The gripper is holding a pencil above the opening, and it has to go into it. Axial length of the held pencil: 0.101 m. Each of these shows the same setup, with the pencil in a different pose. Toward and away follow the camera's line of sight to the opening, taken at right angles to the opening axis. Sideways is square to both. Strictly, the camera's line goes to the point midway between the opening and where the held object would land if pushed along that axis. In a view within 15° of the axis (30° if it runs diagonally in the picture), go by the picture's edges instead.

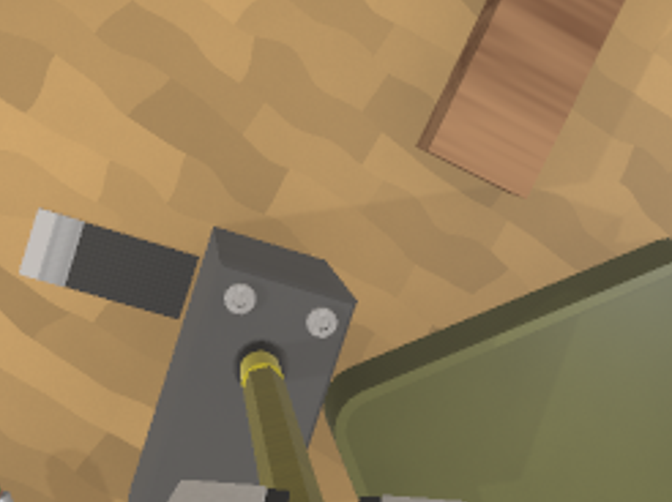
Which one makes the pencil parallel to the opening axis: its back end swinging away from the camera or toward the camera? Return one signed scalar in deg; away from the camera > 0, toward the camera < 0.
0
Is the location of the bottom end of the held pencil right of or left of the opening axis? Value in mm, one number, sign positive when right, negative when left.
0
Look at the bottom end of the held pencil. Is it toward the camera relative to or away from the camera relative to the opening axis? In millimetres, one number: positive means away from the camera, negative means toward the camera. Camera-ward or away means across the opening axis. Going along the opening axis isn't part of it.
0
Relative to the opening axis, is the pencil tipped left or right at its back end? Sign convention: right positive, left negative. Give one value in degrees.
0
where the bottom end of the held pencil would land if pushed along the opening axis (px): [259, 366]

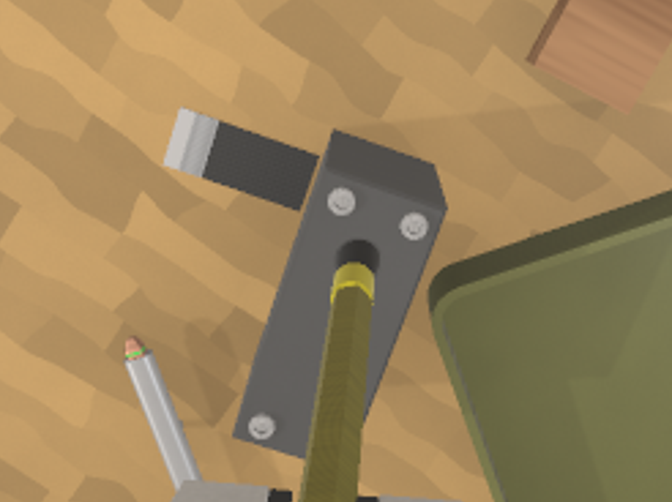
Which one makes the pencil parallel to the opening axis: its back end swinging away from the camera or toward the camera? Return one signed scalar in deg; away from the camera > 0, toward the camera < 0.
-5
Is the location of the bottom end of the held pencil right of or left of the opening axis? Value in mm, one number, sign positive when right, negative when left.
-1
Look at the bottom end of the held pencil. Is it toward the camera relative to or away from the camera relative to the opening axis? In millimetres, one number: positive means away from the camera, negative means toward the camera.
-5
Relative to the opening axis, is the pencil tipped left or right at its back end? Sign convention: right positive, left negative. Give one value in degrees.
-2
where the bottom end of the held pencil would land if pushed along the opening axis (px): [356, 236]

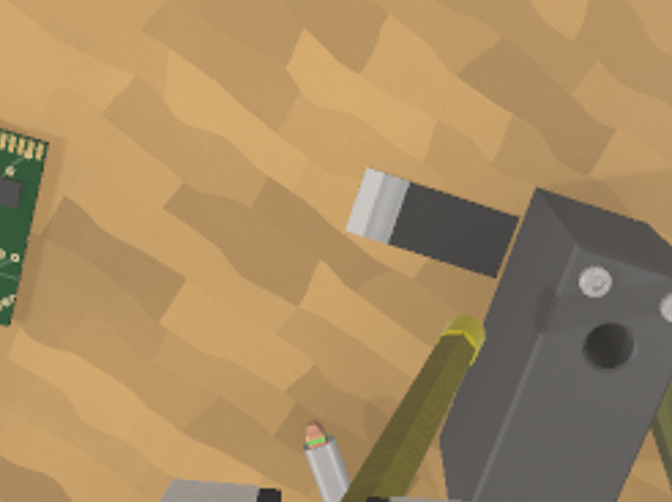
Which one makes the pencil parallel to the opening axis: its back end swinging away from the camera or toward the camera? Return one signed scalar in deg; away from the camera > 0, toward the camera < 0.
8
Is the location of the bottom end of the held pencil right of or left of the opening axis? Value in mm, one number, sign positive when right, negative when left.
-22
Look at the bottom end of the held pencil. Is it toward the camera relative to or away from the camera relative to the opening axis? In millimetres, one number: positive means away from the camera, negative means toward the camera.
-15
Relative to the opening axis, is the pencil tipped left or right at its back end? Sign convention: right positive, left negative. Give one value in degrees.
-14
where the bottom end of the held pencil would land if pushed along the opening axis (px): [464, 327]

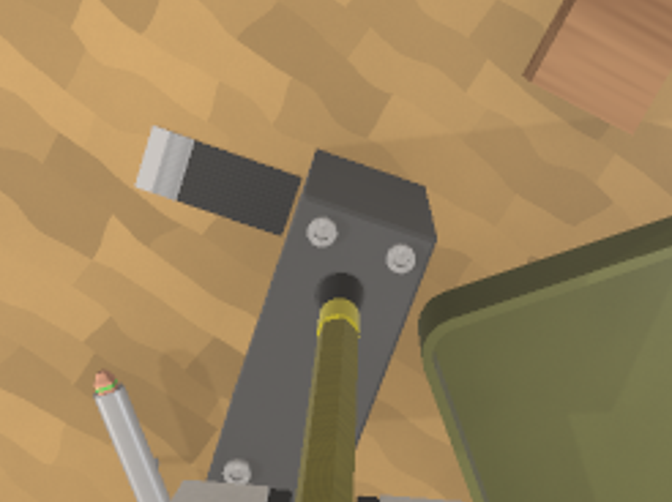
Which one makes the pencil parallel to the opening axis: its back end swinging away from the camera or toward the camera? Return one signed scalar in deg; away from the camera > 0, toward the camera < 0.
0
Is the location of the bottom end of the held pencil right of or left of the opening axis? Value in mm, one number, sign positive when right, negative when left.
0
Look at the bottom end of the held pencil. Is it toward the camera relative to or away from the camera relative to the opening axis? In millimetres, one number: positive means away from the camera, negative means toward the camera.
0
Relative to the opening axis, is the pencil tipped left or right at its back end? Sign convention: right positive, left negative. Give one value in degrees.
0
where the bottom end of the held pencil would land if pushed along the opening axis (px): [341, 296]

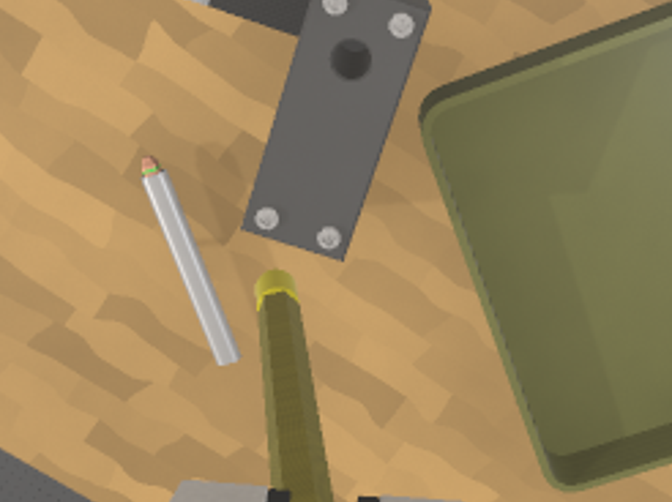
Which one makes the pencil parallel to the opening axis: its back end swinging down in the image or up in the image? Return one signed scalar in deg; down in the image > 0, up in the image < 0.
-1
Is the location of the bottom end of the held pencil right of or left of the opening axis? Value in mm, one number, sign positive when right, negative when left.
-12
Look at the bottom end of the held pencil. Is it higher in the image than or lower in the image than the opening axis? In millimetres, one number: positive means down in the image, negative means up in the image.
30
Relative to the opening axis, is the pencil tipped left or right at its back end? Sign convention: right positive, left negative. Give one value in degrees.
8
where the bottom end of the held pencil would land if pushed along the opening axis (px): [300, 184]

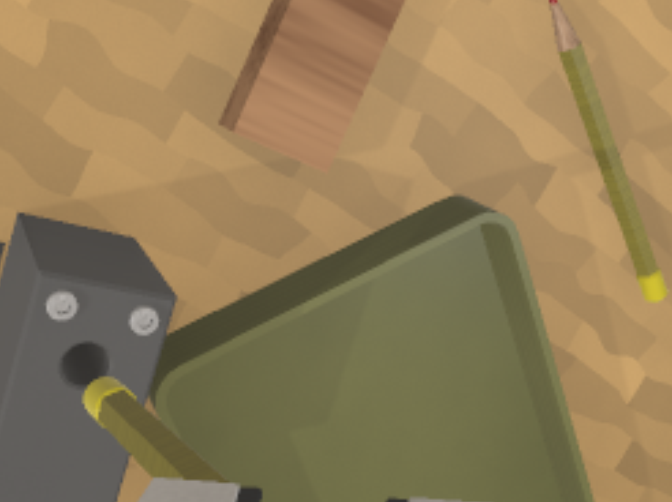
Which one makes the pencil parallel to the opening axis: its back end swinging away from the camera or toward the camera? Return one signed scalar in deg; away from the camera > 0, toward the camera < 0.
7
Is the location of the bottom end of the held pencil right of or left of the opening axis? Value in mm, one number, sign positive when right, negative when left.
1
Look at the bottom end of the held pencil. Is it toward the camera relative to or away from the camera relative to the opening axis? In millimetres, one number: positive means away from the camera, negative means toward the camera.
-1
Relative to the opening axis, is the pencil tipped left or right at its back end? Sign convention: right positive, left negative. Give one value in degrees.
8
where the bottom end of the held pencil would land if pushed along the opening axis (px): [88, 357]

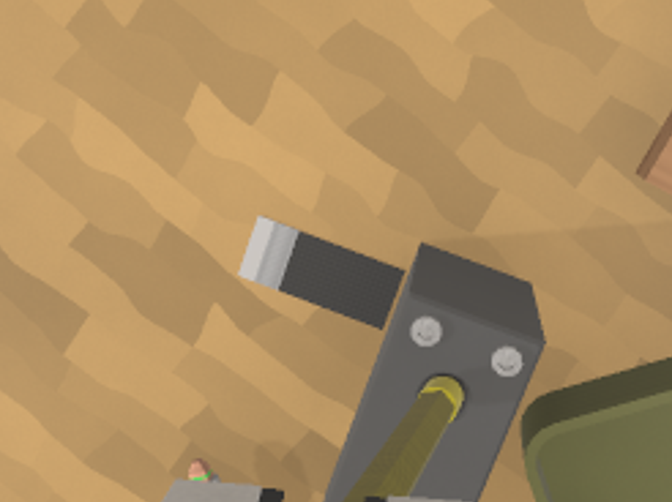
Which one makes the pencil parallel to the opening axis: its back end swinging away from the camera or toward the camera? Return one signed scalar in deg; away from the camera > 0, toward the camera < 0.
6
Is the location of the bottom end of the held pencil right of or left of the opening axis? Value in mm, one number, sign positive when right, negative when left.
0
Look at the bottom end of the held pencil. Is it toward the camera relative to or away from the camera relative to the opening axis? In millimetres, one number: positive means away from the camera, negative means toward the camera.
-2
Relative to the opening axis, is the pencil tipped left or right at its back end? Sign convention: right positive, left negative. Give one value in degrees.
-8
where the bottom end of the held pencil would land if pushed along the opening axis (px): [444, 389]

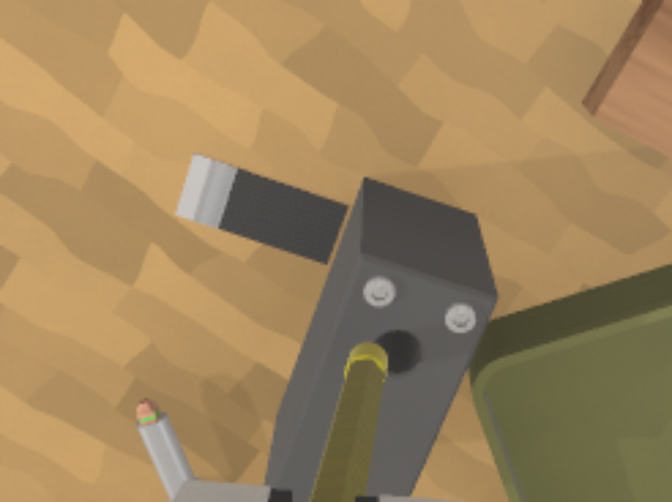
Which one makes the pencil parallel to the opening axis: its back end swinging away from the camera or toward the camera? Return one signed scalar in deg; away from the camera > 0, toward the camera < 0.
12
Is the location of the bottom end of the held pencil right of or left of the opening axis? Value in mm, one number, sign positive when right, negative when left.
-5
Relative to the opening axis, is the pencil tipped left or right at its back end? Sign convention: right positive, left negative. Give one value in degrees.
-3
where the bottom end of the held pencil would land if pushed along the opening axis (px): [368, 353]
